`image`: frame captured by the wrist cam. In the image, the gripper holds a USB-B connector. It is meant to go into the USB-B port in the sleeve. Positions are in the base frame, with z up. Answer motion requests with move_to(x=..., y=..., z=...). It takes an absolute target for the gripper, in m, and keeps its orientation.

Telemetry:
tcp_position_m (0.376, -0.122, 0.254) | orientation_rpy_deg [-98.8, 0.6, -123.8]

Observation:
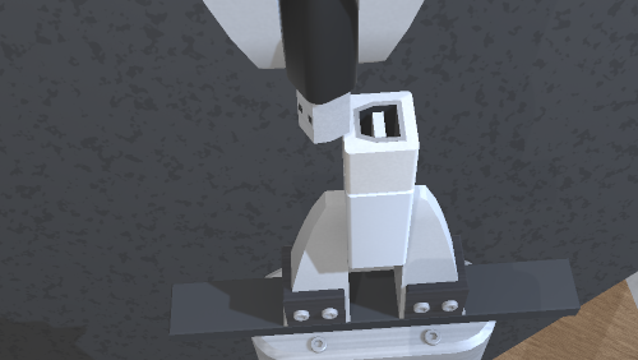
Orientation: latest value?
[-98.8, 0.6, -123.8]

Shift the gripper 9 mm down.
move_to(x=0.376, y=-0.122, z=0.245)
